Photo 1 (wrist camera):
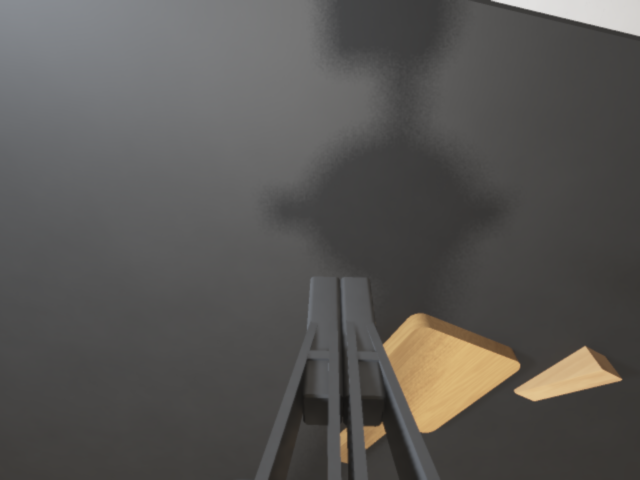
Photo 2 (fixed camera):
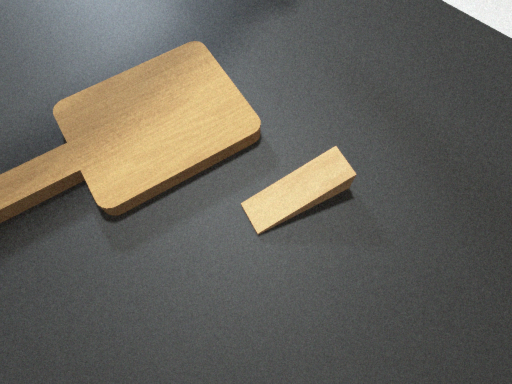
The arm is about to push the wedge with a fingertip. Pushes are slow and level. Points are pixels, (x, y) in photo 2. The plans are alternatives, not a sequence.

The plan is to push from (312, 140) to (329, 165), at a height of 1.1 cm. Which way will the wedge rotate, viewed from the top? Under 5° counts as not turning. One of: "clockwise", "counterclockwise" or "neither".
clockwise

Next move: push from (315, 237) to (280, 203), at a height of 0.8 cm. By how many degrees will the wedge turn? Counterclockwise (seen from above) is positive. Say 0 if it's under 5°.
-28

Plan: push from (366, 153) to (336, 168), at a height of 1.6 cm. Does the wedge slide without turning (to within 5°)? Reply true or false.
true

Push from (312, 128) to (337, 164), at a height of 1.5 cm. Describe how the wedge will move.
It slides, and turns clockwise by about 25° (seen from above).

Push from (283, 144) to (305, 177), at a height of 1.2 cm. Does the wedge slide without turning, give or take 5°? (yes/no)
yes

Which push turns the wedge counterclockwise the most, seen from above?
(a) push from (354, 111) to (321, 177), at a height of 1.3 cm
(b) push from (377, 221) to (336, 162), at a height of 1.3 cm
(b)
